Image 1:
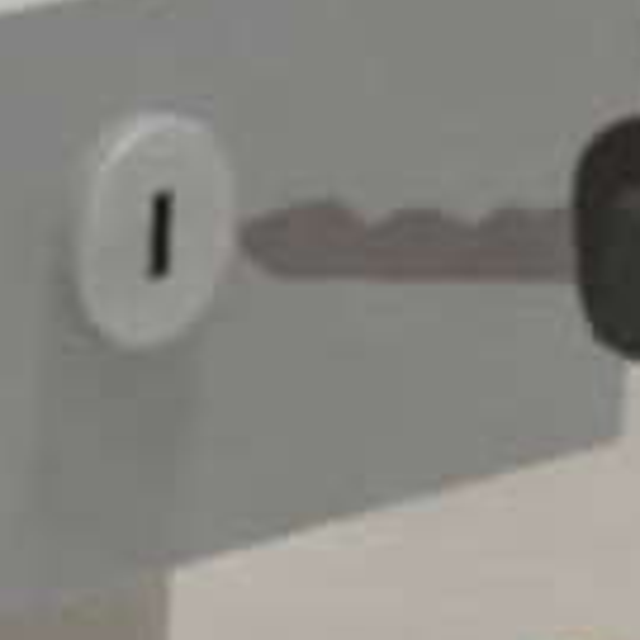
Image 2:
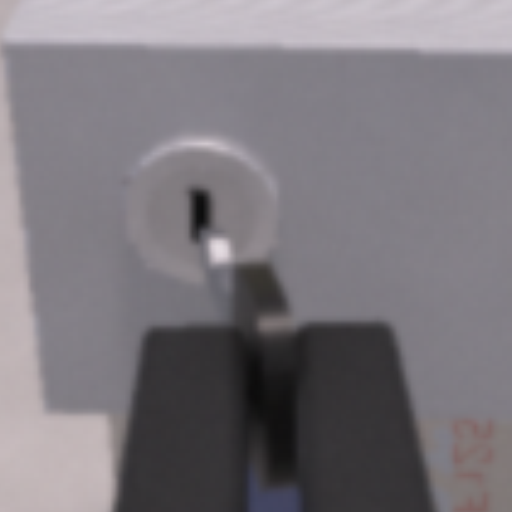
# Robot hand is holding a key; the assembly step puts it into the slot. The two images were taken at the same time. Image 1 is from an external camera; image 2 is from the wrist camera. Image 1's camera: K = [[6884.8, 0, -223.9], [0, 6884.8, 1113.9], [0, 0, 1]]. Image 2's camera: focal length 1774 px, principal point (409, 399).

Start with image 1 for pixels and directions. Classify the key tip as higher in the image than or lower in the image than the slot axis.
Higher
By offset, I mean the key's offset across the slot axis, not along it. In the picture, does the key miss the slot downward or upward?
It misses upward in the picture.
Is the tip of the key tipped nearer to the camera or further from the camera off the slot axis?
Nearer
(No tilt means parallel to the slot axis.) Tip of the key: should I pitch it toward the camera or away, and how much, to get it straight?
Away, 10°
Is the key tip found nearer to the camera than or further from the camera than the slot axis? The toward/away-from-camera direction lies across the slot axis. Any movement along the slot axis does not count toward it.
Further
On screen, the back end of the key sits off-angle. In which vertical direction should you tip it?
Down
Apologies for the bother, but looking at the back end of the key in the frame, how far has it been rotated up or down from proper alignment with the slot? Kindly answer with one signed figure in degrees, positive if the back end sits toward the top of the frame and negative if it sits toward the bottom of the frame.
+13°
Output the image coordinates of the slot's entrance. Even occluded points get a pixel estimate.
(160, 235)
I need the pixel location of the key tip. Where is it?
(244, 235)
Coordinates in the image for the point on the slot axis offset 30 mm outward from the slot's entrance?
(457, 316)
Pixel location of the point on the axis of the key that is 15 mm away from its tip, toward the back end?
(419, 236)
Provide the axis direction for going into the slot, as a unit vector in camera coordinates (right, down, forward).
[-0.70, -0.29, 0.66]
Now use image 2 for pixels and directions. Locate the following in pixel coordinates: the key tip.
(207, 237)
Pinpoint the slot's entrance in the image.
(201, 216)
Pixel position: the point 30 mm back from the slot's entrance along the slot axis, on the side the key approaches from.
(170, 358)
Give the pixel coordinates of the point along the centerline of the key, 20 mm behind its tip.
(235, 303)
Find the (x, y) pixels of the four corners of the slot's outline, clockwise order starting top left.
(188, 188), (210, 188), (213, 244), (191, 243)
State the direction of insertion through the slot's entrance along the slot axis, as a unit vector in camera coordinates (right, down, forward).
[0.00, -0.55, 0.83]
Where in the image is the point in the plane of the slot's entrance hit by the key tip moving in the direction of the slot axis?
(214, 207)
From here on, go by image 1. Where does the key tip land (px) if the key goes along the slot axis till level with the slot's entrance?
(174, 216)
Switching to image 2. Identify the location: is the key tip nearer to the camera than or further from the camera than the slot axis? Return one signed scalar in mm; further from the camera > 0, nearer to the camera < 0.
-2
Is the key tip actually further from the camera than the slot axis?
No
